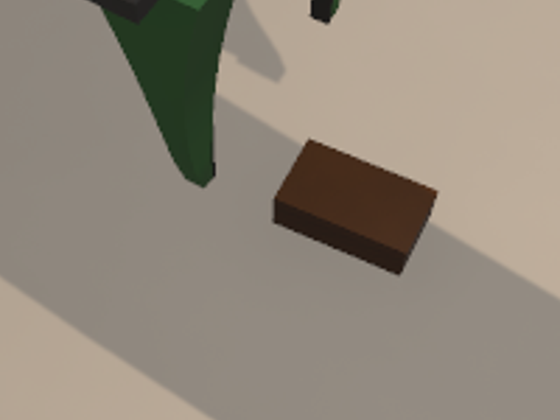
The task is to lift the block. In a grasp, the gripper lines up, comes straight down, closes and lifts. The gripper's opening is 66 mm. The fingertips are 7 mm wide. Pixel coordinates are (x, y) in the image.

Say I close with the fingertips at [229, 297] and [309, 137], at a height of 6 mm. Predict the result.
It slips out as the fingers close.
